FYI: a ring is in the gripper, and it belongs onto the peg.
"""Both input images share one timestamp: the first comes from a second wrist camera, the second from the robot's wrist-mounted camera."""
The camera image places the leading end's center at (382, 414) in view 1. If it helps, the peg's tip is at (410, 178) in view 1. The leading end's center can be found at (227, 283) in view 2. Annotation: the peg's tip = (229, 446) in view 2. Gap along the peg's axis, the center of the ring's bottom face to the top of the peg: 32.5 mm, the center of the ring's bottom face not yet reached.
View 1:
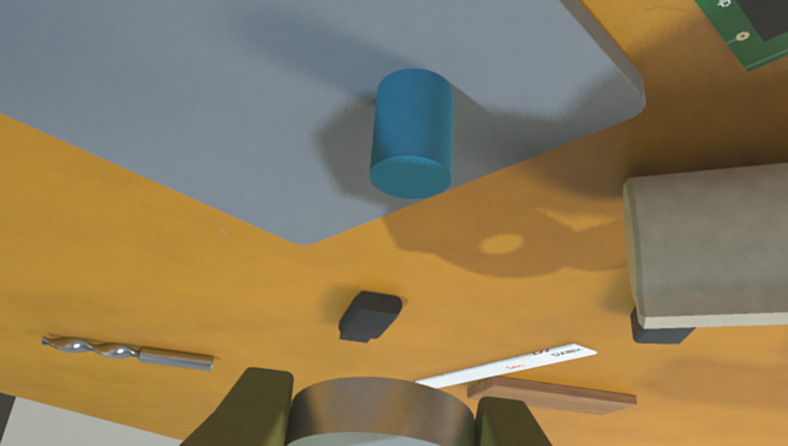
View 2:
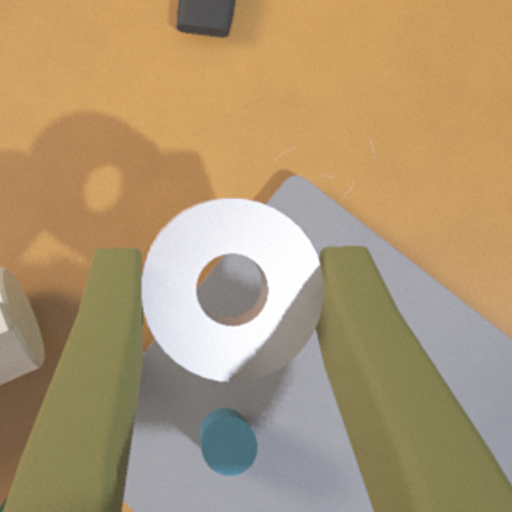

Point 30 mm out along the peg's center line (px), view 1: (400, 351)
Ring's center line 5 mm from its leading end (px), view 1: (380, 439)
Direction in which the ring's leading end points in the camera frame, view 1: [0.08, -0.79, 0.61]
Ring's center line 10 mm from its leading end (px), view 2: (232, 289)
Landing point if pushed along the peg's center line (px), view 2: (220, 289)
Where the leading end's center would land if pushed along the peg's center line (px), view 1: (392, 266)

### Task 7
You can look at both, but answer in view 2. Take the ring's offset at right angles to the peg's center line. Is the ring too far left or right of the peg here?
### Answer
left

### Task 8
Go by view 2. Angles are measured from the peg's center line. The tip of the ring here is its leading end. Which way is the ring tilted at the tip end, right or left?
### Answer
Left

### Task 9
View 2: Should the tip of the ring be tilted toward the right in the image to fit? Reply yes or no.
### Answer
yes

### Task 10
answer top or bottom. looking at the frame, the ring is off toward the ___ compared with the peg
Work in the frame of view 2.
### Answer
top

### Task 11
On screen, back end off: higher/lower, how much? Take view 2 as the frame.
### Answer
Lower, 10.3°
